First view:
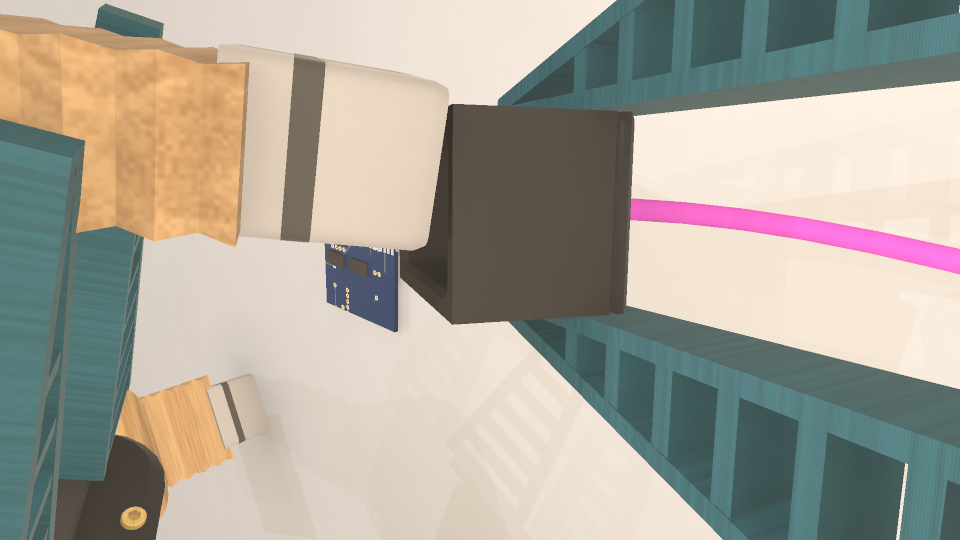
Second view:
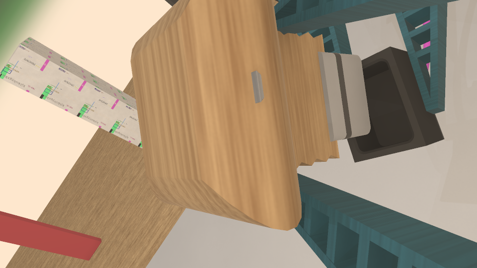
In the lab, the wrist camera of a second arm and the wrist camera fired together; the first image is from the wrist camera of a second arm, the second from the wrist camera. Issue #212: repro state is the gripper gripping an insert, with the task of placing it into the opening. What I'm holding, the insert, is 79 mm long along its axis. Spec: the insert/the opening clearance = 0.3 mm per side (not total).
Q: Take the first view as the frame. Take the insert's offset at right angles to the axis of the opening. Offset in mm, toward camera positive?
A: 7.2 mm
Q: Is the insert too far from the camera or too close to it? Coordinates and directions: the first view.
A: Too close to the camera, by 7.2 mm.
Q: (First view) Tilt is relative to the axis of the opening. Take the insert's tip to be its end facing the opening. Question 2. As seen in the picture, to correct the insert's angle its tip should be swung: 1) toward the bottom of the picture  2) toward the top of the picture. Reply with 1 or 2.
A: 2
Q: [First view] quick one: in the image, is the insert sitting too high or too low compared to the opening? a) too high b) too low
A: a
